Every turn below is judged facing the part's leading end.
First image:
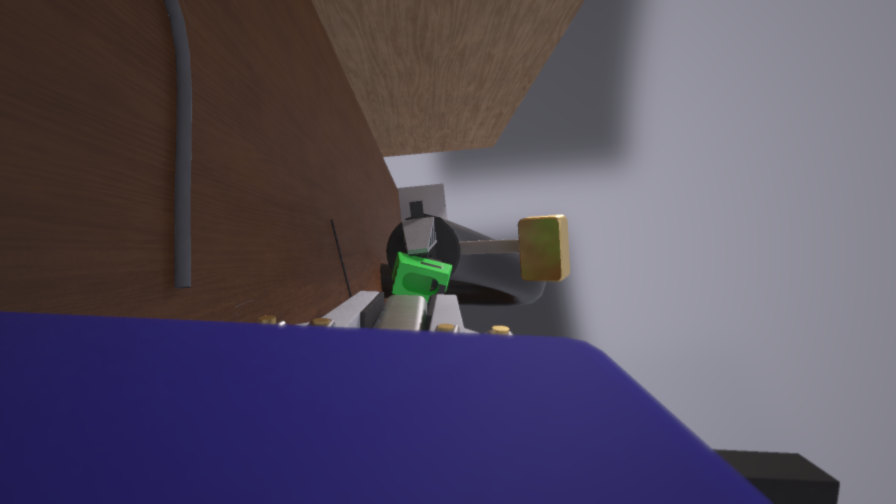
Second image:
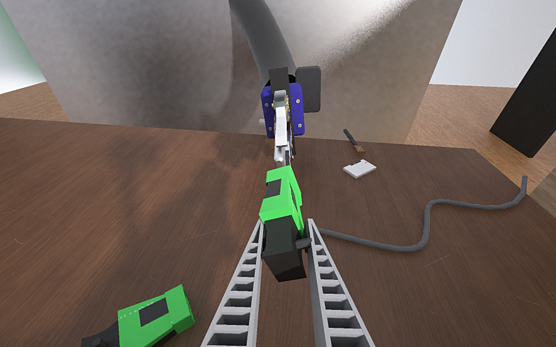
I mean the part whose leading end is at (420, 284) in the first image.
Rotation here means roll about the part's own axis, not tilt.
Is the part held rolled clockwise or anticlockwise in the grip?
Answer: clockwise
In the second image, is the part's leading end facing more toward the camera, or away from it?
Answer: away
